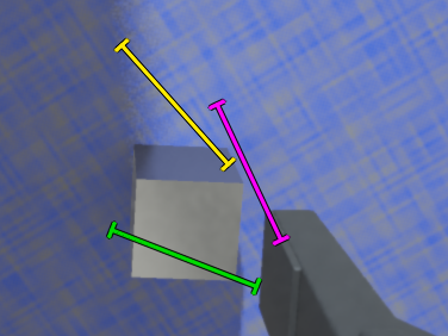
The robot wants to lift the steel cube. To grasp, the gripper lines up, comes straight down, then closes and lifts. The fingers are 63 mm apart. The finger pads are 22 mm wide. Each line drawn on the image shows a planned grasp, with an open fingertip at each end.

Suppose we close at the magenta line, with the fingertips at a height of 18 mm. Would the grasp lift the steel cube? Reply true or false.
false
